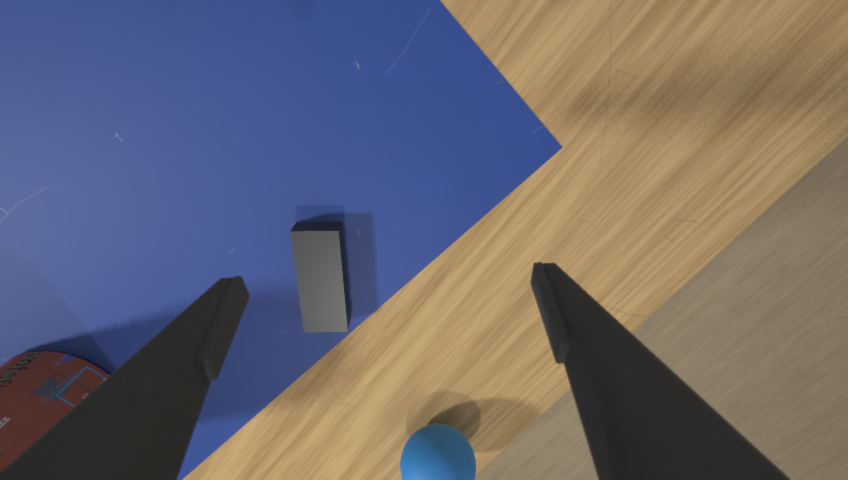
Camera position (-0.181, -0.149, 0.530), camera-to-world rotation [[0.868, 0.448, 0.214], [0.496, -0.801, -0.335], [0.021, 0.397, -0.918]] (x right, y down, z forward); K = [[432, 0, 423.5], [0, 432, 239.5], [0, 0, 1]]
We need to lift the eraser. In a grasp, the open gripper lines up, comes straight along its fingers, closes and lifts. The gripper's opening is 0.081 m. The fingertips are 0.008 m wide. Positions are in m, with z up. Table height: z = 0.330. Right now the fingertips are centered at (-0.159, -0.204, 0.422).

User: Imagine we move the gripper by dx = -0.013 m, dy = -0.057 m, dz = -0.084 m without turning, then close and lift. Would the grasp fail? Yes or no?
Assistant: No

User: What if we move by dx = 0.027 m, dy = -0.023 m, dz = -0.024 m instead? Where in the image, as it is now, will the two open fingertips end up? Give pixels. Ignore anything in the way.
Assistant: (318, 333) and (540, 323)

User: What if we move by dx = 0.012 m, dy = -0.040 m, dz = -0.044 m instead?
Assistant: (278, 320) and (473, 311)

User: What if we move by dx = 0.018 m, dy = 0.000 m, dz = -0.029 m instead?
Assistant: (323, 266) and (551, 255)

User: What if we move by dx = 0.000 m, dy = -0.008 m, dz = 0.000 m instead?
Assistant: (237, 305) and (516, 292)
